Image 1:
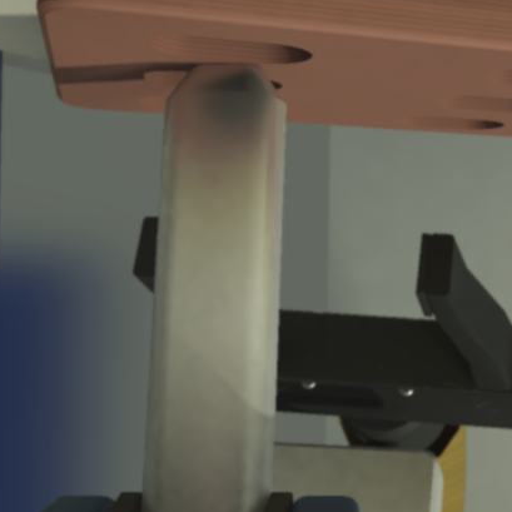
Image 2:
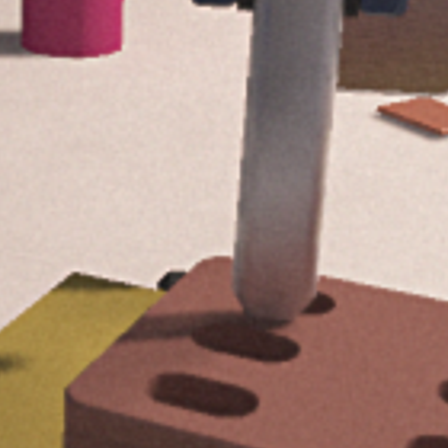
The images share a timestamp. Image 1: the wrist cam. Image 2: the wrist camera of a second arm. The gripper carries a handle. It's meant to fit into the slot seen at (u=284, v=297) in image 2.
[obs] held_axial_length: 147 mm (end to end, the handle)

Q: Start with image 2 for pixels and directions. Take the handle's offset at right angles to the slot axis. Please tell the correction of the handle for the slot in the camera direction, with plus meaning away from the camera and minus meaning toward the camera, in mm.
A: +8.3 mm
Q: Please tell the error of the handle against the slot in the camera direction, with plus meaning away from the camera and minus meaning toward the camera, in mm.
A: -8.3 mm
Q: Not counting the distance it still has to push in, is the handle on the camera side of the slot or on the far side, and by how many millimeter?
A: On the camera side, 8.3 mm.
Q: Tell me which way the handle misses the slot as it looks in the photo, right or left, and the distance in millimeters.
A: Left, 1.9 millimeters
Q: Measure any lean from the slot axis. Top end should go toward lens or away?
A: toward
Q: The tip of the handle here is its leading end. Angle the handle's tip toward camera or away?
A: away
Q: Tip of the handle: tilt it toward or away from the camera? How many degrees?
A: Away, 10°
